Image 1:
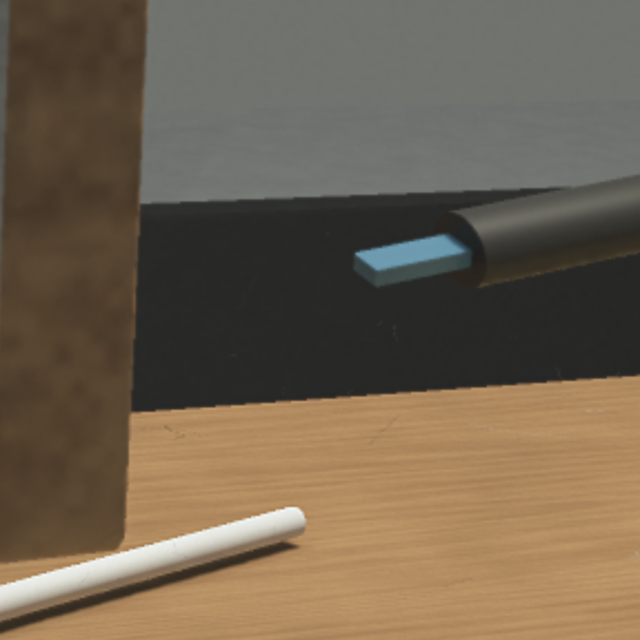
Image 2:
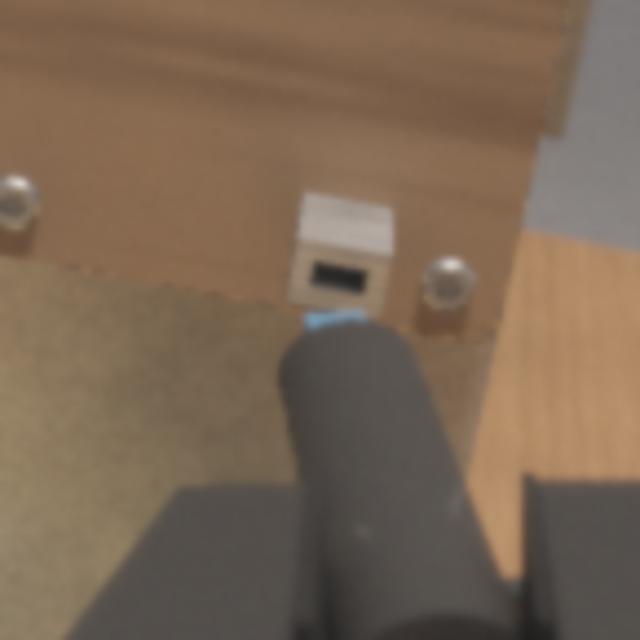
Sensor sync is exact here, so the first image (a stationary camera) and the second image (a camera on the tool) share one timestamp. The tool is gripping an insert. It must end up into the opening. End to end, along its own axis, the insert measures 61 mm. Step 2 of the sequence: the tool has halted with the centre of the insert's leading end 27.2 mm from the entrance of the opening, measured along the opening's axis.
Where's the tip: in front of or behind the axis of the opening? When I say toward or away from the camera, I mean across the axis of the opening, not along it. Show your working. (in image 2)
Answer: Image 2: tip at x=333, y=324, opening at x=338, y=278
Image 1: tip at x=365, y=269, opening at x=107, y=347
Let g be the gap along the axis, d the offset away from image 2's camera, and s the offset to the right in image 2
s ≈ -0.1 mm
In image 2 it looks 3.3 mm out along the axis: 0.34 g + 0.94 d = 3.3
In image 1 it looks 26.2 mm out along the axis: 0.93 g - 0.15 d - 0.35 s = 26.2
Solving: g = 27.1 mm, d = -6.3 mm
Answer: in front
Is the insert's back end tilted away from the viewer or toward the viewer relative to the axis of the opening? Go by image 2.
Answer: toward
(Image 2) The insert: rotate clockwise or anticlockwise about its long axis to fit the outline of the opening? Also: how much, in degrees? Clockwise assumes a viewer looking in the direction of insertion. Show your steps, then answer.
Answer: Across its tip, its midline runs from x=305, y=325 to x=362, y=322
Matched to the opening, that would run from x=305, y=319 to x=362, y=328
So it's rolled about 12° anticlockwise
Answer: 12 degrees clockwise
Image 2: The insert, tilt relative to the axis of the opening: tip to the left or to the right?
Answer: left
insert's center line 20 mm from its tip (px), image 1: x=525, y=236
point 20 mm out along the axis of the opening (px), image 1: x=293, y=333
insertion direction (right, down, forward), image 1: [-0.87, 0.04, -0.49]
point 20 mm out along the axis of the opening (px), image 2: x=331, y=367
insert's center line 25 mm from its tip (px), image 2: x=367, y=438
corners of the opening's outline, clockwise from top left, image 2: x=313, y=259, x=369, y=270, x=363, y=297, x=308, y=287
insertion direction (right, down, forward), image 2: [0.00, -0.18, 0.98]
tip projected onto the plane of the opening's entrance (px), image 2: x=343, y=208
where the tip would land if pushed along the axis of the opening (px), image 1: x=113, y=286
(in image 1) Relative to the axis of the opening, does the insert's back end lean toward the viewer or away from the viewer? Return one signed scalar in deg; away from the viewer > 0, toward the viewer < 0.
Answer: +4
